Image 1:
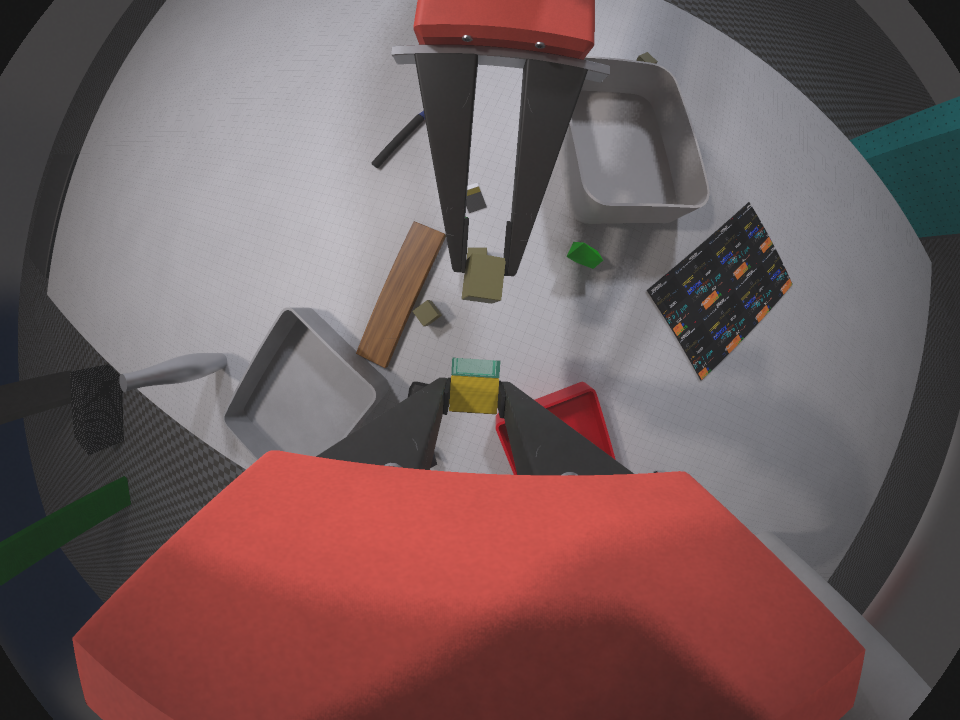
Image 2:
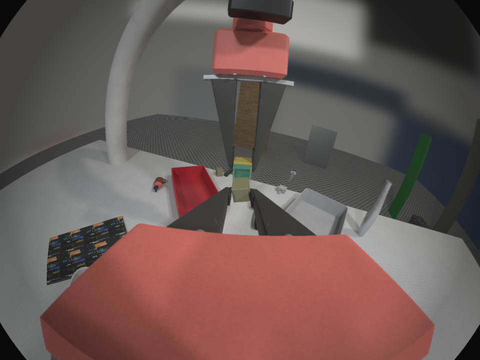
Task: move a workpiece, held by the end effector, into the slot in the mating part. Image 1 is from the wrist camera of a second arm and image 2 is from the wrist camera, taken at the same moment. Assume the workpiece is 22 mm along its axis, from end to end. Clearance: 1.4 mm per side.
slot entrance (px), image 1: (475, 359)
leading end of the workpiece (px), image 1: (480, 300)
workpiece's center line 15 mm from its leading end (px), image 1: (483, 271)
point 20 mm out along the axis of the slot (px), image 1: (478, 322)
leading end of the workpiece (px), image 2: (241, 183)
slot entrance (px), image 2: (242, 175)
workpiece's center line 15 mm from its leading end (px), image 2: (241, 191)
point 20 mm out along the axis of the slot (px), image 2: (241, 185)
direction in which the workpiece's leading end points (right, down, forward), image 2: [0.07, -0.55, 0.83]
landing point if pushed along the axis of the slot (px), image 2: (242, 169)
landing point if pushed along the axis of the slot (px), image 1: (476, 359)
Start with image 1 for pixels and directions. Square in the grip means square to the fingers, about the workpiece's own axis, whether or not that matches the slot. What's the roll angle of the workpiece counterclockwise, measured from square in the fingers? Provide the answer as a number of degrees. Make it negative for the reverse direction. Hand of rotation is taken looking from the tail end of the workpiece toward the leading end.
12
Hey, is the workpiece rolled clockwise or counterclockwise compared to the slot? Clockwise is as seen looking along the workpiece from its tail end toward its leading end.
counterclockwise
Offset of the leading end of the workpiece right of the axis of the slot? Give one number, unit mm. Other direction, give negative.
0
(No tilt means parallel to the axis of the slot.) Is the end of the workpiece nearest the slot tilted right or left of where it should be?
left
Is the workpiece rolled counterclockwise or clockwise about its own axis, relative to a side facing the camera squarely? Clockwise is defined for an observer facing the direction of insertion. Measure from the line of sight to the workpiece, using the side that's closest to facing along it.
counterclockwise
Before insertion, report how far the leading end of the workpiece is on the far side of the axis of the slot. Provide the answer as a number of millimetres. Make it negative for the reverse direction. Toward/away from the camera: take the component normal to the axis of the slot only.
-10
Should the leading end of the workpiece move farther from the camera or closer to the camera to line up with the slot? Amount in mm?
10 mm farther
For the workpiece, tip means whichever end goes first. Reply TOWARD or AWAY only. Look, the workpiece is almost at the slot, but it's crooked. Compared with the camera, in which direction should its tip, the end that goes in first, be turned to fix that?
TOWARD
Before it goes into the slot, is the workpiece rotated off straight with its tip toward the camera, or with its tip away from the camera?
It's rotated with its tip away from the camera.
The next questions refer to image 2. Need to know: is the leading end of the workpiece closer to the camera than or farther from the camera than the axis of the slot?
closer
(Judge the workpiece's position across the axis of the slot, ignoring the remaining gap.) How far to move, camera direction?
10 mm away from the camera.
